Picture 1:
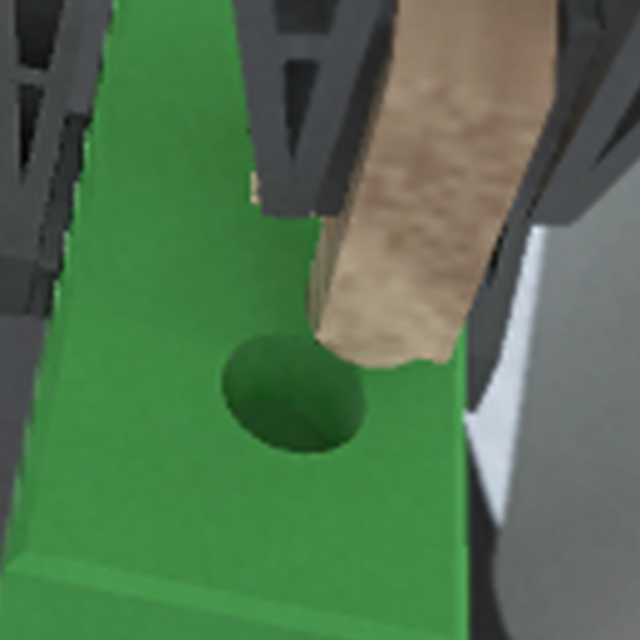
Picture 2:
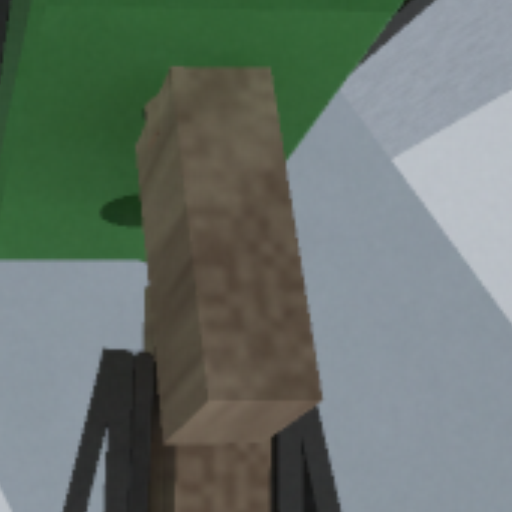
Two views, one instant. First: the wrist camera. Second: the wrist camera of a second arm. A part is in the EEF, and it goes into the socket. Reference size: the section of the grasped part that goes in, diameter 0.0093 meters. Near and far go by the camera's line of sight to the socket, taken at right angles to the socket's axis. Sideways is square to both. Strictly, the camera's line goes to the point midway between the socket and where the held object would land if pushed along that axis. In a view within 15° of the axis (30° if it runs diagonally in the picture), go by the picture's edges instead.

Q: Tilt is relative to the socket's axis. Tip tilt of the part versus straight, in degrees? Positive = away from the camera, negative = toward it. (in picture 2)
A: -7°
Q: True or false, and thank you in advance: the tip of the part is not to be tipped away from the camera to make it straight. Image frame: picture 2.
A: False
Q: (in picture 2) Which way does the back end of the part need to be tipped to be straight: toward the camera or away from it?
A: The back end needs to be tipped toward the camera.
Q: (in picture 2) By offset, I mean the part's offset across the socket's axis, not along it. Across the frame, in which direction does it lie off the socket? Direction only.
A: right
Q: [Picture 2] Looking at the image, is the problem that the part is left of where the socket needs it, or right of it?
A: It's right of it.
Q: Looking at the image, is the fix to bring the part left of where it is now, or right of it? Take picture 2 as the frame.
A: The fix is to bring it left.
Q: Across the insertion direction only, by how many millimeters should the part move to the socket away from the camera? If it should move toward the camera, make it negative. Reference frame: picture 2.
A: +5.4 mm
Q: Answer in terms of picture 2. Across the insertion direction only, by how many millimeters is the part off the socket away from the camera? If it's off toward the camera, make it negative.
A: -5.4 mm
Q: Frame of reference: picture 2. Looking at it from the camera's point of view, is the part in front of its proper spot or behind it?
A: front
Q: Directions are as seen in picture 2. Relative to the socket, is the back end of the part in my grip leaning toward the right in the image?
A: No
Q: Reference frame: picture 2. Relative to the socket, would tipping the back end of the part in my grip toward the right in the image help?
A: Yes
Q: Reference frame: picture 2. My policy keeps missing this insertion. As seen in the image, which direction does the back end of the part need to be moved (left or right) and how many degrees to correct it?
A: Right, 8 degrees
